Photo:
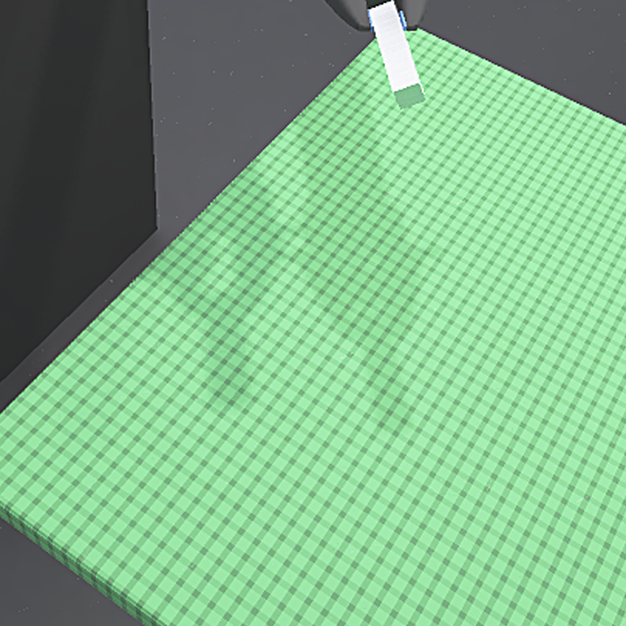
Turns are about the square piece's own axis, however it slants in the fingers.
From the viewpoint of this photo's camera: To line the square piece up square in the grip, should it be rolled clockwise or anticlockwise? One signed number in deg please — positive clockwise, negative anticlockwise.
25
